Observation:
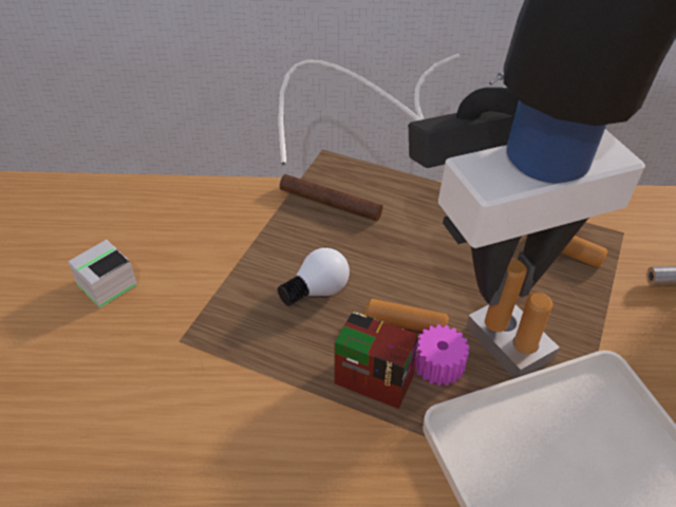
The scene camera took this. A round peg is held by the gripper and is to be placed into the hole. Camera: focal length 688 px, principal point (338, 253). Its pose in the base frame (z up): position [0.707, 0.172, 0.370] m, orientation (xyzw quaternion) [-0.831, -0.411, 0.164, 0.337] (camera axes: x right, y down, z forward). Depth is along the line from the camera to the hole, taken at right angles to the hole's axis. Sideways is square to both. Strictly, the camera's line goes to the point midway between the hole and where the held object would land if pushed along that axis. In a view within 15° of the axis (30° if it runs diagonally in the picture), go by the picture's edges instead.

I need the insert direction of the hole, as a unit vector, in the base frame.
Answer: [0.00, 0.00, -1.00]

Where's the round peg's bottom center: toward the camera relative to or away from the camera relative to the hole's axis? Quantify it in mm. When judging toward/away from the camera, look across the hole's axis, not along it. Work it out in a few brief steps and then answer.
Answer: Bottom at (495, 324), hole at (504, 321)
Gap along the axis ≈ 4.0 mm
Pushed straight in, it lands at (494, 328)
Its miss has a component of 9.2 px toward the camera
Scale that way ≈ 1.1 px/mm
Offset = 9.2 / 1.1 = 8.4 mm
So: toward, 8.4 mm

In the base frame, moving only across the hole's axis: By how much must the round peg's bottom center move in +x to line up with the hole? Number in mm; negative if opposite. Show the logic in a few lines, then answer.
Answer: Move right ≈ 5.3 mm, along [0.85, 0.52, 0.00]
Move away from the camera ≈ 8.4 mm, along [-0.52, 0.85, 0.00]
x: 5.3 × 0.85 + 8.4 × -0.52 = 0.1 mm
So: +0.1

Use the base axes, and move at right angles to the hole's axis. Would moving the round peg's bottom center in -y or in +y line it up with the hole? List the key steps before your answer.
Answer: Move right ≈ 5.3 mm, along [0.85, 0.52, 0.00]
Move away from the camera ≈ 8.4 mm, along [-0.52, 0.85, 0.00]
y: 5.3 × 0.52 + 8.4 × 0.85 = 9.9 mm
So: +y

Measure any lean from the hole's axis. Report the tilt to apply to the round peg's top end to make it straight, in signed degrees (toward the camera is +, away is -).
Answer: +2°

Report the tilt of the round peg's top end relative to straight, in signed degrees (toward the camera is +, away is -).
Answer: -2°

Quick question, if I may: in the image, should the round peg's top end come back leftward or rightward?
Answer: It should come back 2° leftward.

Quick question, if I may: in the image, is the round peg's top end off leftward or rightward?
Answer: It is off 2° rightward.

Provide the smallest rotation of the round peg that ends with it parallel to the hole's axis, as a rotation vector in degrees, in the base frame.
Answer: [2, -1, 0]

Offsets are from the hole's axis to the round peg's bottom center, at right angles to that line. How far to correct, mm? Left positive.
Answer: -5.3 mm

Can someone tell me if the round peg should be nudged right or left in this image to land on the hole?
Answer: It should be nudged right.

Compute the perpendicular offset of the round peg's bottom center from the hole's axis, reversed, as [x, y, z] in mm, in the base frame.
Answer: [0.1, 9.9, 0.0]

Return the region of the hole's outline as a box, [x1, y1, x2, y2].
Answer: [492, 312, 516, 331]

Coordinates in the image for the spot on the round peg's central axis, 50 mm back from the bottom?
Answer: (511, 274)

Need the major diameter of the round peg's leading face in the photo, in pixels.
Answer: 18 px

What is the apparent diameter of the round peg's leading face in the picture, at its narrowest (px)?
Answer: 13 px

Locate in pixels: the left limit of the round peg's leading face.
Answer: (486, 321)

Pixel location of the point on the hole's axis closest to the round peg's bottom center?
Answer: (505, 317)
